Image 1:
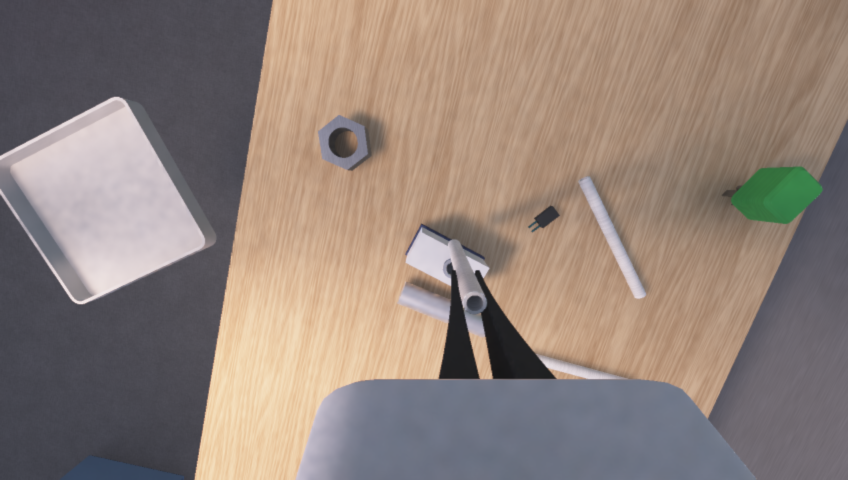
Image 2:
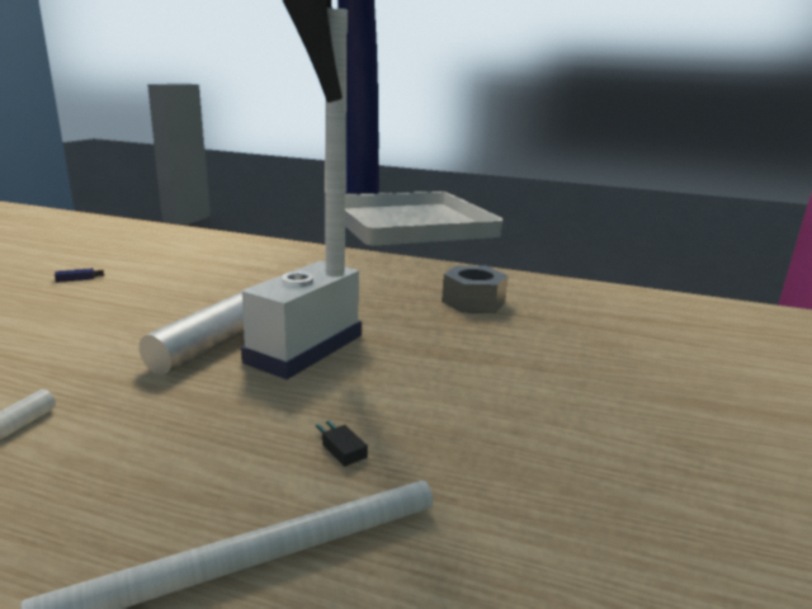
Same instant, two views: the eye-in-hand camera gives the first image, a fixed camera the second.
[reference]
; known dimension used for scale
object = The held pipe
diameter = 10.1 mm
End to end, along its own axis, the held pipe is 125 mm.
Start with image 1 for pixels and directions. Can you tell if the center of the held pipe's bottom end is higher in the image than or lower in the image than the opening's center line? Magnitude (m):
0.0199 m higher
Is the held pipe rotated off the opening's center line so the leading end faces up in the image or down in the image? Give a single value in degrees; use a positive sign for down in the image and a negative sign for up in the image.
0
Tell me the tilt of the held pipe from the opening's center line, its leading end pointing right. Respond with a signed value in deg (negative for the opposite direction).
1
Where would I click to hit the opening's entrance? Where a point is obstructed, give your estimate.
(452, 269)
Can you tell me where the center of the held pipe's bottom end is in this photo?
(454, 245)
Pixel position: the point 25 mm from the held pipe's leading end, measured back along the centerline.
(456, 252)
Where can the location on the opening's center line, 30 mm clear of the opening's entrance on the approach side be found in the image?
(456, 279)
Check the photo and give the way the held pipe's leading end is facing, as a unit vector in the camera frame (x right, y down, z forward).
[0.02, -0.18, 0.98]
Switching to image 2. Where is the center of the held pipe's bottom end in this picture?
(335, 274)
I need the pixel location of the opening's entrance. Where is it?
(297, 276)
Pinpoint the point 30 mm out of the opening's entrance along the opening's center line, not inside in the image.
(296, 220)
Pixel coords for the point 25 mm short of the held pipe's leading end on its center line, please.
(335, 227)
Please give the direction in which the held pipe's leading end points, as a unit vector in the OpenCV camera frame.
[-0.04, 0.94, 0.35]
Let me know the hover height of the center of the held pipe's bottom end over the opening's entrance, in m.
0.0027
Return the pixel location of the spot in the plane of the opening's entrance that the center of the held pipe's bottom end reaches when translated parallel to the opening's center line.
(335, 279)
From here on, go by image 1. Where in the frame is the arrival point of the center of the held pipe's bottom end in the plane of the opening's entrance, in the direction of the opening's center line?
(453, 244)
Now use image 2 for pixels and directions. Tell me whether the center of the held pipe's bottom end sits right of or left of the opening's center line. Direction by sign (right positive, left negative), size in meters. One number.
0.0194
